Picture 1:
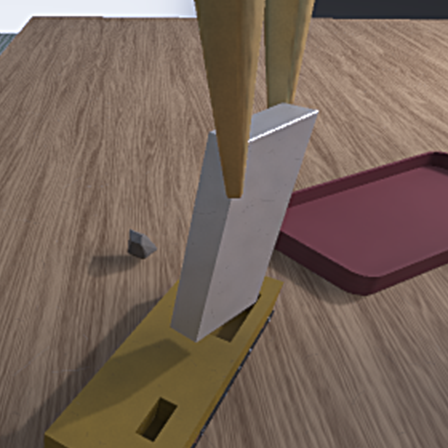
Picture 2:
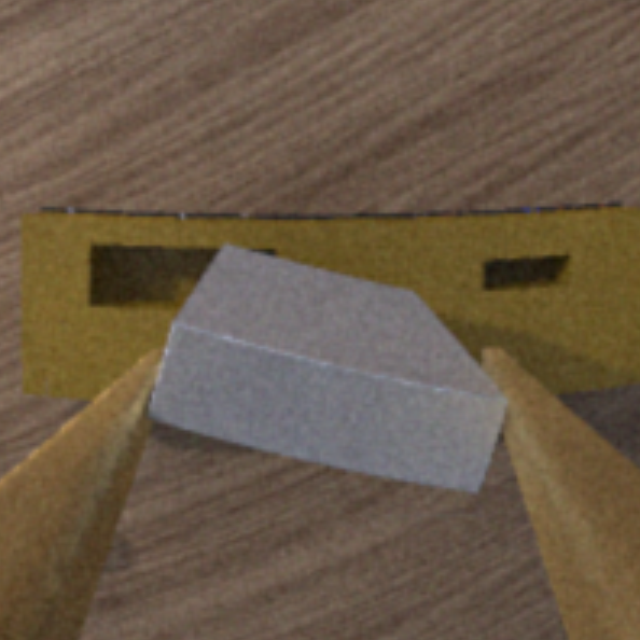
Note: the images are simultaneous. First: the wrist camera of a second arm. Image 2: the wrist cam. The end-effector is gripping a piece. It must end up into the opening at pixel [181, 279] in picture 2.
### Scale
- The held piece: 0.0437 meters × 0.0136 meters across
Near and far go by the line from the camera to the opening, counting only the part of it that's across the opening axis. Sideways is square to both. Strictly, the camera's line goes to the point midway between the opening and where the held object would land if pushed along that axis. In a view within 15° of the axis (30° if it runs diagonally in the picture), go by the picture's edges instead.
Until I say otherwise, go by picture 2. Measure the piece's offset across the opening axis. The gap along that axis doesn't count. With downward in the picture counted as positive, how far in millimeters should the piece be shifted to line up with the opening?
-1.4 mm
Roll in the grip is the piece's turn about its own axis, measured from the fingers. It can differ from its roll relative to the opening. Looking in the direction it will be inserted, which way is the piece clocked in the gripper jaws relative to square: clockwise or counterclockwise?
Clockwise
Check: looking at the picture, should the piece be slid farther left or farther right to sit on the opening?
Farther left
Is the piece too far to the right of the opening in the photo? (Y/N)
Y
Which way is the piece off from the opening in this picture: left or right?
right
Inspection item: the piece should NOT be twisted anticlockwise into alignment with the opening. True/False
False
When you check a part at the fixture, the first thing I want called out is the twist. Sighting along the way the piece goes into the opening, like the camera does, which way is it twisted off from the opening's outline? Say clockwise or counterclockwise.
clockwise
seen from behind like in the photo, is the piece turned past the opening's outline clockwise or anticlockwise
clockwise
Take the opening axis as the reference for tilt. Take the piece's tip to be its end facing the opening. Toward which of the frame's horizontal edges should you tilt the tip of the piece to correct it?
Toward the bottom edge
